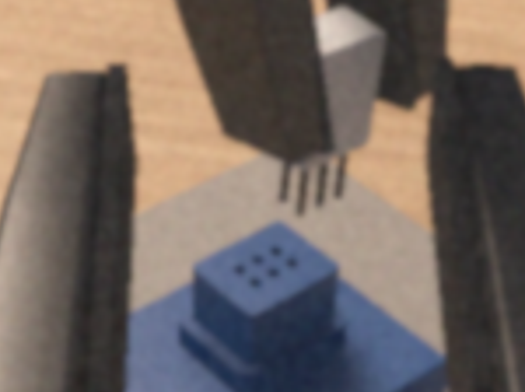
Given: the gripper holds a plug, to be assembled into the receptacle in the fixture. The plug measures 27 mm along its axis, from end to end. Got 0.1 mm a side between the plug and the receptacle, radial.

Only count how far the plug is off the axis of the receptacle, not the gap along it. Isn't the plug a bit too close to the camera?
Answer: Yes
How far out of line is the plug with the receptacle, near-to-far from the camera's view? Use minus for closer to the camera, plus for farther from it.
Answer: -5.5 mm
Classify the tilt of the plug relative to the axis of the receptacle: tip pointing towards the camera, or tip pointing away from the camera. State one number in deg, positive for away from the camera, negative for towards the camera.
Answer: -2
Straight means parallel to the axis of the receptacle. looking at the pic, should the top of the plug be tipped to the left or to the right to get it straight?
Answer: left
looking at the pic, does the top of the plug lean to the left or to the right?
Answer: right
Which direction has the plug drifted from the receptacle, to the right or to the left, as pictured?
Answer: It has drifted to the right.
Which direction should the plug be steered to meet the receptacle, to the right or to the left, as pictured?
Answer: It should be steered to the left.
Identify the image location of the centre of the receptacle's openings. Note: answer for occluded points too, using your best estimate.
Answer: [266, 266]
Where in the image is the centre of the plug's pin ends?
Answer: [310, 198]
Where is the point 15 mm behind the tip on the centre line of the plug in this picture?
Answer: [322, 107]
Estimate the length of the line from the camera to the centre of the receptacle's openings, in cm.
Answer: 24.1 cm
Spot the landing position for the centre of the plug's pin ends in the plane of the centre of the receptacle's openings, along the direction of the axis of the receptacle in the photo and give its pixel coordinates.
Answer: [303, 293]
